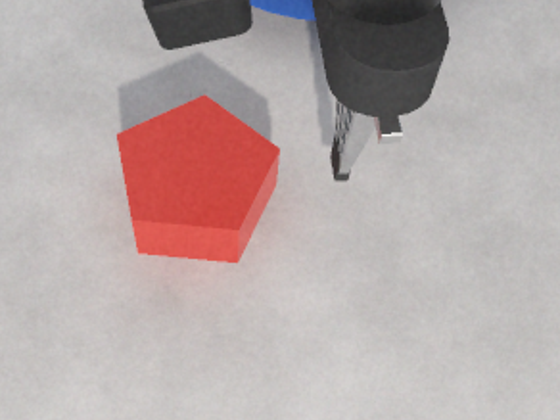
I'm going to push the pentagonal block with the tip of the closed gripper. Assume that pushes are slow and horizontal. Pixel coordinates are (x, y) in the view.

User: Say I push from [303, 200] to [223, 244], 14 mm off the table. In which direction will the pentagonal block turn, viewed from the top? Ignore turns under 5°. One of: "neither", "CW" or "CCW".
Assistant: CW
